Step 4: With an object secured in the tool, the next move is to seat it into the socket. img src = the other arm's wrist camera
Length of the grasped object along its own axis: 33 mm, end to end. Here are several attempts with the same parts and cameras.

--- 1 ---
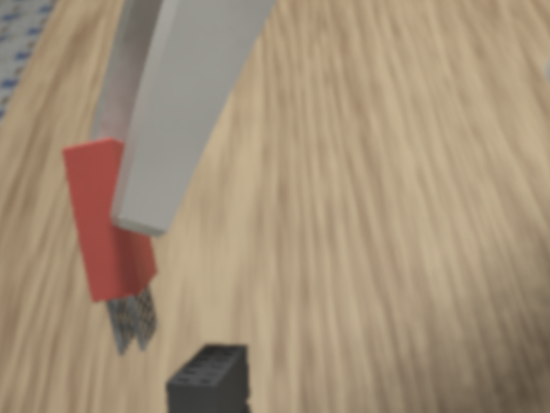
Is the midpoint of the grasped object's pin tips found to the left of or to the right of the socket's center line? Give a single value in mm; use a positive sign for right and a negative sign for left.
-11.5

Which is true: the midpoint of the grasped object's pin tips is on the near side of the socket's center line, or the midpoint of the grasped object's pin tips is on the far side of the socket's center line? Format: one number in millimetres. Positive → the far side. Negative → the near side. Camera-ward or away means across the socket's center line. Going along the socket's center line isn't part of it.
4.0

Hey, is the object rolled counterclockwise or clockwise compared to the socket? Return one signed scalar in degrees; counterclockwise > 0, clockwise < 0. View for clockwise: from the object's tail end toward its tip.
15

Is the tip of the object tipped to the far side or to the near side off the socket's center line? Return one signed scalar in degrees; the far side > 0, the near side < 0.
-4
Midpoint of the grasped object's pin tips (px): (140, 339)
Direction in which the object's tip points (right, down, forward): [0.17, 0.98, 0.12]

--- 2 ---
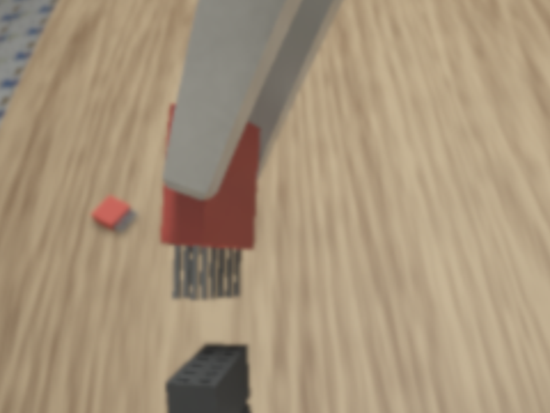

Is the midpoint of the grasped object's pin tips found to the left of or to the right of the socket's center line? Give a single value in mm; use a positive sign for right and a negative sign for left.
0.4

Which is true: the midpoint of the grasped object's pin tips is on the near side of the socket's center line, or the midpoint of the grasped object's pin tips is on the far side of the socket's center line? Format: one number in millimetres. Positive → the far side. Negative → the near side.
10.6

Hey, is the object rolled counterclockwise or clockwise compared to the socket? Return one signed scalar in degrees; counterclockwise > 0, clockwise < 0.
-10

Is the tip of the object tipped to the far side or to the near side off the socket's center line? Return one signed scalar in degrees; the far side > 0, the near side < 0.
-9
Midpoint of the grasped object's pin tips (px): (208, 298)
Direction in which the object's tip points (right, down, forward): [-0.04, 1.00, -0.04]

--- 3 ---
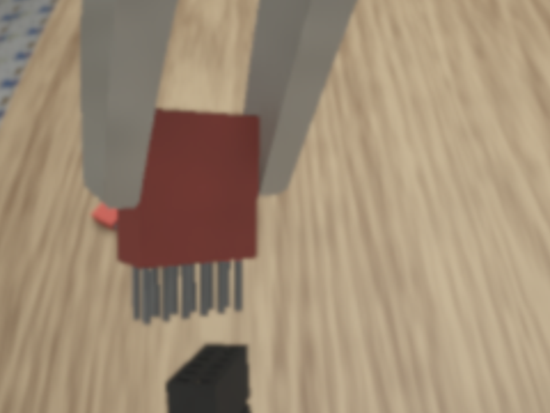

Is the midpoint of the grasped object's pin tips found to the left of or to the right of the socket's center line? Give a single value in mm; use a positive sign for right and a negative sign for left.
-3.0

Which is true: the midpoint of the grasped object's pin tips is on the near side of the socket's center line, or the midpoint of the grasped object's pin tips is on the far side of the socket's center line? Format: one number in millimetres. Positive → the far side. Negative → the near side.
1.0

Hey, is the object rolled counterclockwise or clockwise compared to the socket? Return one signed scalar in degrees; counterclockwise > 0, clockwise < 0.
-40

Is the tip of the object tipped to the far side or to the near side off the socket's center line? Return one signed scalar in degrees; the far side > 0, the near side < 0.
-1
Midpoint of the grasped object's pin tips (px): (189, 315)
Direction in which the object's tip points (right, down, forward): [-0.04, 0.99, 0.11]

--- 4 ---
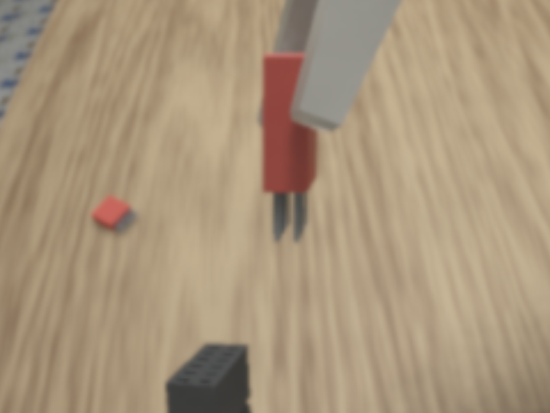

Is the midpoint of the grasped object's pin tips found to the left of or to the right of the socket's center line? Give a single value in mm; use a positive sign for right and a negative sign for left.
15.2

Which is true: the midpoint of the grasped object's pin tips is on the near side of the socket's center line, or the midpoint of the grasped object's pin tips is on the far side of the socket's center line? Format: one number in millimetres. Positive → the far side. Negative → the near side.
19.9

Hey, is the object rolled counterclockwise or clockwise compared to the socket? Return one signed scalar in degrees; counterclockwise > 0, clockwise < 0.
3

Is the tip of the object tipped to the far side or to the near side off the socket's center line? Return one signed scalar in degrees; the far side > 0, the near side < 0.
4
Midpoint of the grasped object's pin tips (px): (291, 232)
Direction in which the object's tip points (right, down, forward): [-0.02, 0.98, 0.20]

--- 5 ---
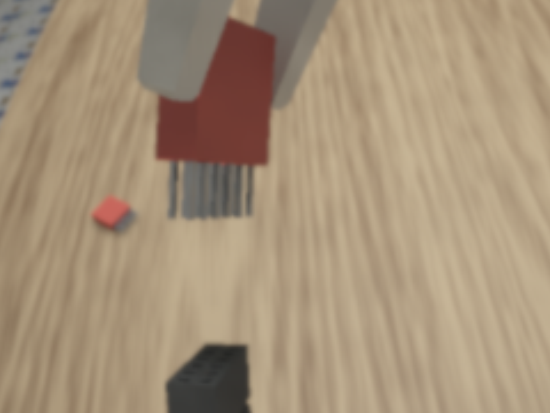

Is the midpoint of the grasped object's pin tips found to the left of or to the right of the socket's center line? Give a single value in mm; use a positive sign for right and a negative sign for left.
1.4

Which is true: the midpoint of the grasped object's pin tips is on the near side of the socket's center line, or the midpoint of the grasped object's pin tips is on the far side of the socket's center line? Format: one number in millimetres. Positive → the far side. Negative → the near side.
5.1

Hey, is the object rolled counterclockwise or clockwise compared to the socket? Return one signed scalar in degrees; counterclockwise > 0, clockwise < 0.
-18

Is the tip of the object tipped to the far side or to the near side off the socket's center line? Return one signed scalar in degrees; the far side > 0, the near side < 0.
-2
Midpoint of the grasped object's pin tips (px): (212, 217)
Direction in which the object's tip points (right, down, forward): [-0.05, 1.00, 0.08]

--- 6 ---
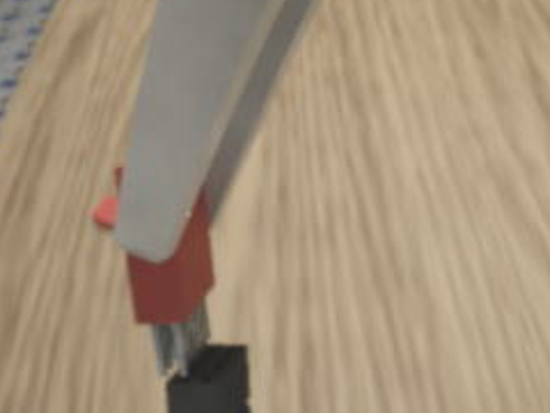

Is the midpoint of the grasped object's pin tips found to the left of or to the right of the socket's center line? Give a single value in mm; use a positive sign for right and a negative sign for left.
-3.7

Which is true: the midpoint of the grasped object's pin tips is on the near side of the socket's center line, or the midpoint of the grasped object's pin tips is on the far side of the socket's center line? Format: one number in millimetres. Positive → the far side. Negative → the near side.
1.5

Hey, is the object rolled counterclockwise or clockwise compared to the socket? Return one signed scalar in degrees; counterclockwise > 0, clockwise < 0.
4

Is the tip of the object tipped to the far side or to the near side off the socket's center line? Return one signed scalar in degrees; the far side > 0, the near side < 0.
2
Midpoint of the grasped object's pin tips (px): (187, 356)
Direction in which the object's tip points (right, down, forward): [0.07, 0.98, 0.18]

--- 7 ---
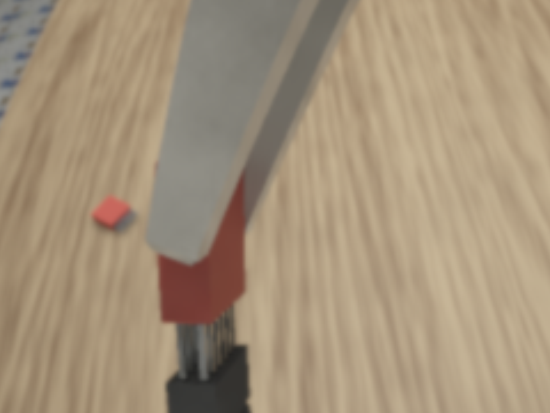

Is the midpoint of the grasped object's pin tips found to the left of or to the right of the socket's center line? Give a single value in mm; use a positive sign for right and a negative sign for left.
0.0

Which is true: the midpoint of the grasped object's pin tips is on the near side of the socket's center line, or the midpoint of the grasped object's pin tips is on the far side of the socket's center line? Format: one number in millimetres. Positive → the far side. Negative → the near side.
0.0

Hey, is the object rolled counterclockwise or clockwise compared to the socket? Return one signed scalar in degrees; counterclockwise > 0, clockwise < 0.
0

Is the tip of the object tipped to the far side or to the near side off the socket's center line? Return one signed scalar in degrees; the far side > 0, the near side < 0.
0
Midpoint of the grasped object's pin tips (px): (209, 360)
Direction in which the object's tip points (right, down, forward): [0.00, 0.99, 0.13]

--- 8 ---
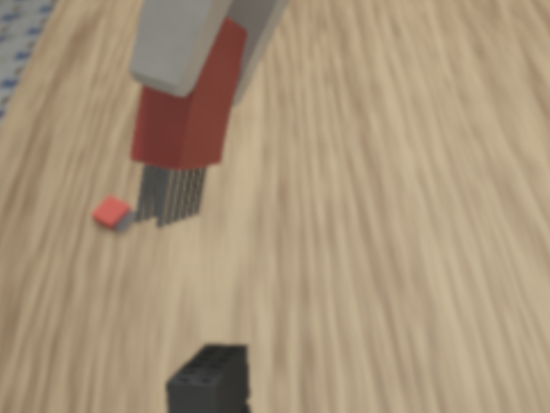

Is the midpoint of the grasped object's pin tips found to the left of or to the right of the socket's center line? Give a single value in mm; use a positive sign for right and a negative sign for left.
-5.6

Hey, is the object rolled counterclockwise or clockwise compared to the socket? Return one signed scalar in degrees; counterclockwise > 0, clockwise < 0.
0

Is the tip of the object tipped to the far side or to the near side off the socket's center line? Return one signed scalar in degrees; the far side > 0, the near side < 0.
5
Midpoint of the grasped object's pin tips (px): (169, 218)
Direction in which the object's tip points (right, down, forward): [-0.21, 0.97, 0.15]
